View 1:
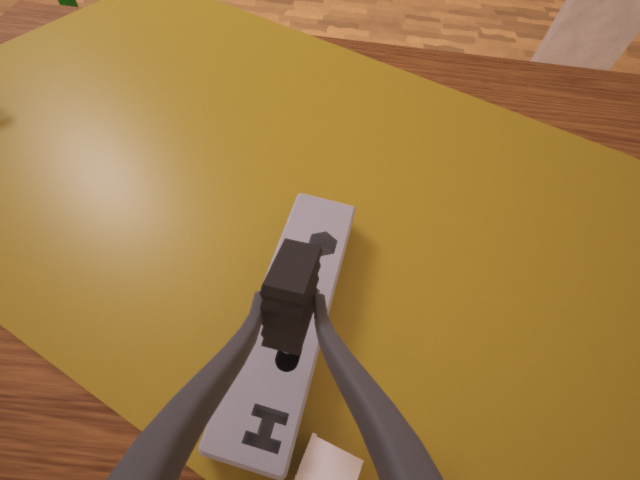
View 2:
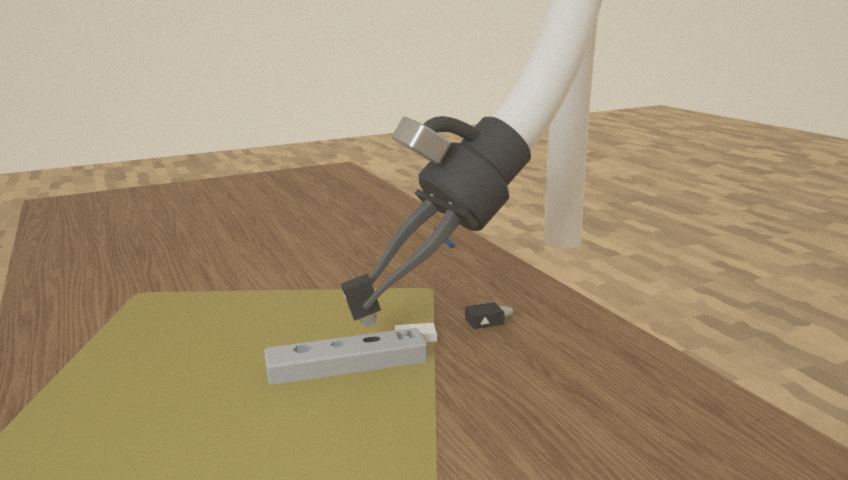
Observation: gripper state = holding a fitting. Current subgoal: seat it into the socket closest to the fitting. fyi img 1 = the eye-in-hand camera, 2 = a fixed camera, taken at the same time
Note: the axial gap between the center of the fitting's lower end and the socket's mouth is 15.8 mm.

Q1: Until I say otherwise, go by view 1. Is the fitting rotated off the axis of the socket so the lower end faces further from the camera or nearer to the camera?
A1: Nearer
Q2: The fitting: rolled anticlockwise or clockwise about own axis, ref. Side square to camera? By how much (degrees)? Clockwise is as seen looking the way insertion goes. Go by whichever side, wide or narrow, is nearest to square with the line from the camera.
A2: Clockwise, 14°
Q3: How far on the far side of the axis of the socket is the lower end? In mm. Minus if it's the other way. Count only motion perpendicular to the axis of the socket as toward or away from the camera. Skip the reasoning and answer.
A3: -0.1
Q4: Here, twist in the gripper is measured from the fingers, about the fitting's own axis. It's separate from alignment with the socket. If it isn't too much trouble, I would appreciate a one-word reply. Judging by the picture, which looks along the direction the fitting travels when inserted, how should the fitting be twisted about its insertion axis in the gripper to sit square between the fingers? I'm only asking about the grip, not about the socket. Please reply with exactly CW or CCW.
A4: CCW
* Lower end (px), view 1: [289, 342]
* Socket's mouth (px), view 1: [288, 353]
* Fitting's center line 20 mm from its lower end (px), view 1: [290, 313]
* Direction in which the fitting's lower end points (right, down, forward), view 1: [-0.08, 0.77, 0.64]
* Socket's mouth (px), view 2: [371, 339]
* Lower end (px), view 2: [370, 324]
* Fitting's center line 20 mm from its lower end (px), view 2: [364, 306]
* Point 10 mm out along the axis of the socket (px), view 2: [371, 329]
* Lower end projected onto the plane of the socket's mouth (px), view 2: [371, 339]
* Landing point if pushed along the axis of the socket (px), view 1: [288, 353]
